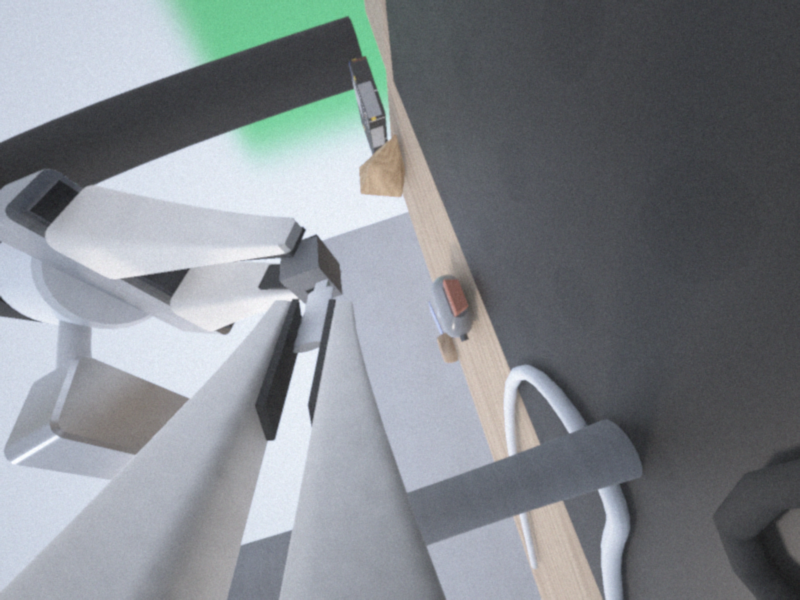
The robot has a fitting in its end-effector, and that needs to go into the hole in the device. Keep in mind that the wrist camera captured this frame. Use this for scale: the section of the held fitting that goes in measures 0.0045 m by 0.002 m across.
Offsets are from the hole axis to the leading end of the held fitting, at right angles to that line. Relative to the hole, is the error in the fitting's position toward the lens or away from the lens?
Toward the lens
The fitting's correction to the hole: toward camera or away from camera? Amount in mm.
Away from camera, 7.0 mm.
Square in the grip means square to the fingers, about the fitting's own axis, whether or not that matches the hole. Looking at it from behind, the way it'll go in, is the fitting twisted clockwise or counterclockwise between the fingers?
counterclockwise
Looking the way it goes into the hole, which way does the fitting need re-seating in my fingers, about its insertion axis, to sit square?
Clockwise
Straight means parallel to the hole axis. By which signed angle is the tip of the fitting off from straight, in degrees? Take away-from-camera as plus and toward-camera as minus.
+17.2°
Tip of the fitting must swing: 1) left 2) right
1
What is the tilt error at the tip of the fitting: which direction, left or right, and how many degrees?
Right, 9.3°
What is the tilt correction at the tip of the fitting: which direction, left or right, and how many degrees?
Left, 9.3°
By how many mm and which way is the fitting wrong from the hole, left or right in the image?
3.4 mm right
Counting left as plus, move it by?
3.4 mm
